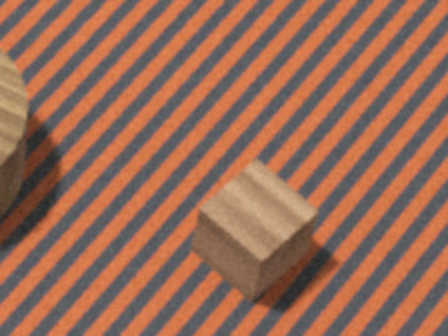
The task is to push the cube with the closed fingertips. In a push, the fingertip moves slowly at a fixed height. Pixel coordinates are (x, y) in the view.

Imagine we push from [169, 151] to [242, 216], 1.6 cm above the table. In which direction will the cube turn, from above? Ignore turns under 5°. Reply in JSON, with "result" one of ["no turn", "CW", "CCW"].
{"result": "no turn"}
